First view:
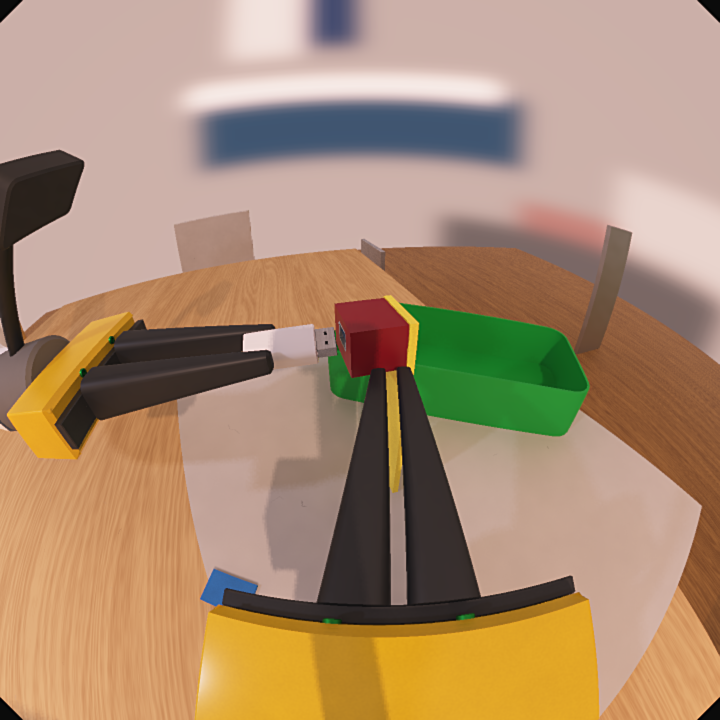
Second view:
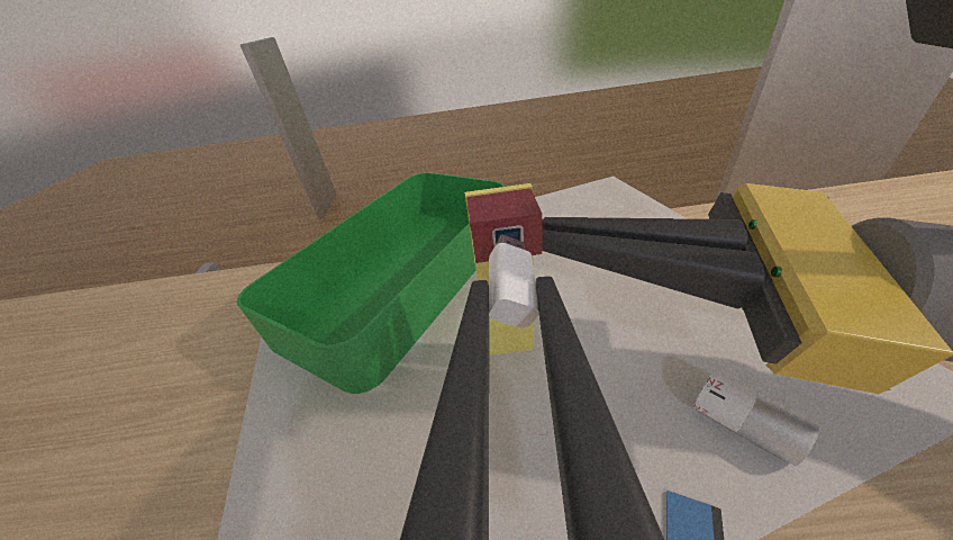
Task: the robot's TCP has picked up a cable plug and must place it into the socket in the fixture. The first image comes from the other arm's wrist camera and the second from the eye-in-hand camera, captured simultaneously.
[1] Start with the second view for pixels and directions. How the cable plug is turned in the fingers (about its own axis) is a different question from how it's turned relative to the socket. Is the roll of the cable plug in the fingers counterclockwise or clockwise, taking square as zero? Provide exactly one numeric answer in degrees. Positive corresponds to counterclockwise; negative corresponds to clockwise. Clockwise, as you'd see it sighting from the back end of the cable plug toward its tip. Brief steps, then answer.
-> Across its tip, its midline runs from [497, 240] to [520, 248]
Square in the fingers, that would run from [496, 245] to [522, 243]
So it's rolled about 28° clockwise
Answer: -28

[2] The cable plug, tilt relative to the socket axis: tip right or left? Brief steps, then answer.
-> Tip at [509, 244]
30 mm back along its center line: [512, 288]
If it were straight, that would be at [520, 285]
The difference has a component of 8.7 px left
At about 2.45 px/mm, that's 8.7 / 2.45 = 3.6 mm
Its back end leans asin(3.6 / 30) = 7° that way, so its tip points right
Answer: right

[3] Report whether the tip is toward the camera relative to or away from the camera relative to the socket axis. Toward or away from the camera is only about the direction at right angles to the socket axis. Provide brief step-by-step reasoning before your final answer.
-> The second view: tip at [509, 244], socket at [508, 236]
The first view: tip at [335, 341], socket at [342, 335]
Let g be the gap along the axis, d the offset away from the second view's camera, and s the offset to the right in the second view
s ≈ -0.4 mm
In the second view it looks 3.8 mm out along the axis: 0.56 g + 0.83 d = 3.8
In the first view it looks 3.6 mm out along the axis: 0.98 g + 0.06 d - 0.17 s = 3.6
Solving: g = 3.5 mm, d = 2.2 mm
Answer: away

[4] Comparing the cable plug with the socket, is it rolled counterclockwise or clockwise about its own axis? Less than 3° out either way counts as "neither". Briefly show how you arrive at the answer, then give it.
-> Across its tip, its midline runs from [497, 240] to [520, 248]
Matched to the socket, that would run from [496, 245] to [522, 243]
So it's rolled about 28° clockwise
Answer: clockwise
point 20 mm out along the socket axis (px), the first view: [301, 342]
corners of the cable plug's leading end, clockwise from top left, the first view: [333, 326], [336, 347], [337, 355], [334, 335]
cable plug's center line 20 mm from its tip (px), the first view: [294, 346]
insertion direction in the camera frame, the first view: [0.96, -0.16, 0.22]
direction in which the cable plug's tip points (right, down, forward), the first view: [0.99, -0.13, 0.10]
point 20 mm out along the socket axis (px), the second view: [514, 261]
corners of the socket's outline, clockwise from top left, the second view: [494, 230], [520, 227], [521, 241], [496, 244]
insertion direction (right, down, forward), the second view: [-0.07, -0.62, 0.79]
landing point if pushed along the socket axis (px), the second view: [508, 240]
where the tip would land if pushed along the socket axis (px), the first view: [342, 340]
